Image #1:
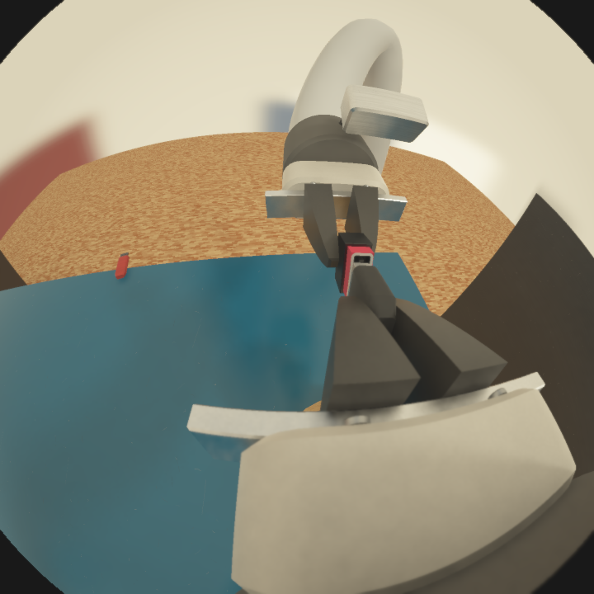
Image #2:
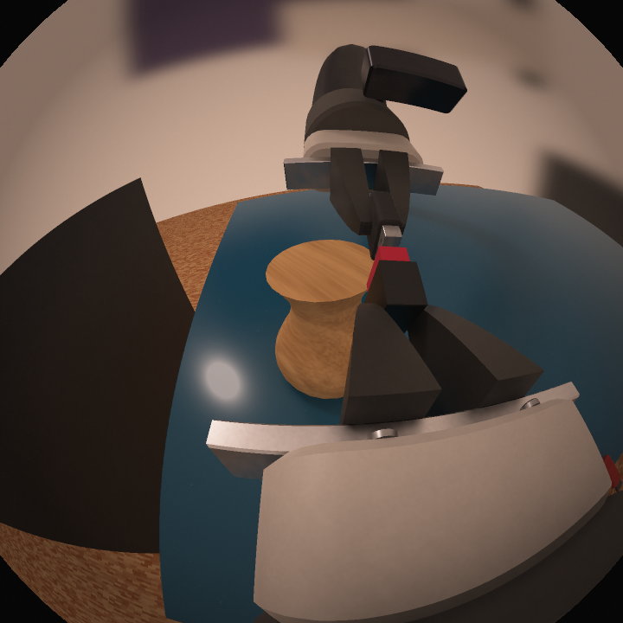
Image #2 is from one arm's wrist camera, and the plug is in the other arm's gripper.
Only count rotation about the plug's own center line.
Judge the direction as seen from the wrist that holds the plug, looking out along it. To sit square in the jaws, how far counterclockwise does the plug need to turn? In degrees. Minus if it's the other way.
0

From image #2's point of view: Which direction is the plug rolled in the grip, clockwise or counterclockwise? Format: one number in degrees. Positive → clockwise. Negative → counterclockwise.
0
